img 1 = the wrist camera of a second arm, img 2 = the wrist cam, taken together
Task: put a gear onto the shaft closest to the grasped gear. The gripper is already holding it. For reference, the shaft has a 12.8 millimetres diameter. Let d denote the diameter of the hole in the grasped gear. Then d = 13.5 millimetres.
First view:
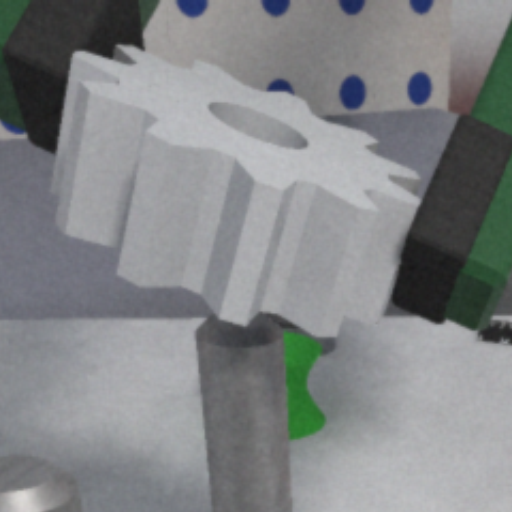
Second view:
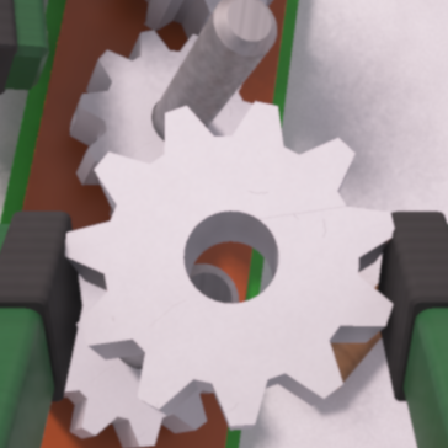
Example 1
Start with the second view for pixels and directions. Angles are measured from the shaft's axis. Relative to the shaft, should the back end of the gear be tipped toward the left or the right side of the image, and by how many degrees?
Toward the right side, 19 degrees

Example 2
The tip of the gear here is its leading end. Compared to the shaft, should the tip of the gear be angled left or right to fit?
Left.

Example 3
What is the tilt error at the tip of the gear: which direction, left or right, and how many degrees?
Right, 19°

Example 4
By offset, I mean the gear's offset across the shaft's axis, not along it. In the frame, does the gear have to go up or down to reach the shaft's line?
It has to go down in the frame.

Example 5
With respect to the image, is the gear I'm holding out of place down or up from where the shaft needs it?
up

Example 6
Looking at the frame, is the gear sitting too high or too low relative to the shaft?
Too high

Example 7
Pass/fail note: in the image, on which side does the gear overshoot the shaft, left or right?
Right

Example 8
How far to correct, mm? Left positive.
0.8 mm

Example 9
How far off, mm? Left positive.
-0.8 mm
